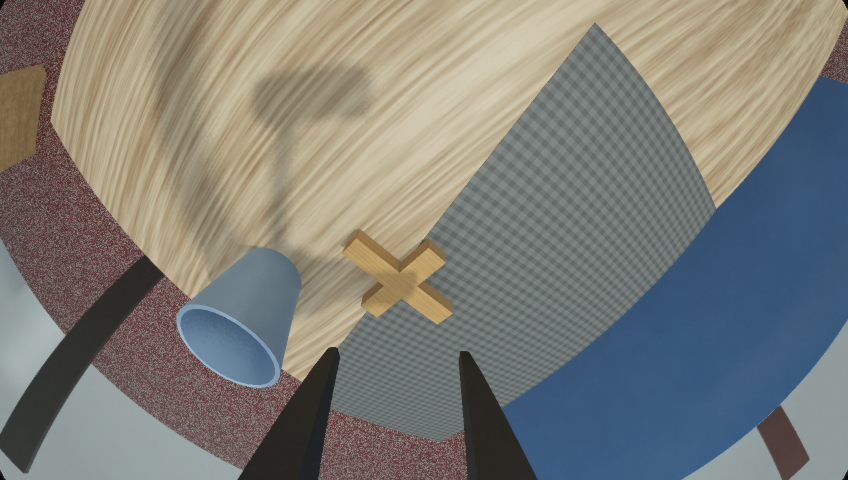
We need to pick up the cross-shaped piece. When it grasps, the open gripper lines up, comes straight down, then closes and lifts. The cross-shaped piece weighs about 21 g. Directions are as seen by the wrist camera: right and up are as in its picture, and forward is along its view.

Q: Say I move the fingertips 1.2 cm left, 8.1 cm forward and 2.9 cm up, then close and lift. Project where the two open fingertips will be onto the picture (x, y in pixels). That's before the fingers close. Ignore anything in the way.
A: [350, 275] and [430, 277]

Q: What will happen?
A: It's held firmly, and lifts cleanly.

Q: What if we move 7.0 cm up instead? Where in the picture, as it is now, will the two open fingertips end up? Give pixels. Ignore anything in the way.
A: [334, 210] and [461, 212]

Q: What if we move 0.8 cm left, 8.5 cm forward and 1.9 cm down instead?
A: [359, 335] and [436, 337]

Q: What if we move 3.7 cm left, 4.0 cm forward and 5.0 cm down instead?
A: [309, 392] and [395, 400]

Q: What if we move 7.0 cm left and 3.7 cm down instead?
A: [235, 394] and [326, 411]

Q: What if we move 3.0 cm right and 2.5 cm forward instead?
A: [402, 338] and [505, 337]

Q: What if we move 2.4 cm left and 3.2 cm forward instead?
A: [316, 330] and [413, 335]

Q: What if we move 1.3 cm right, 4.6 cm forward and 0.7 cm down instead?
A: [378, 338] and [471, 339]

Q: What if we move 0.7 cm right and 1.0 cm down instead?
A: [354, 371] and [473, 373]
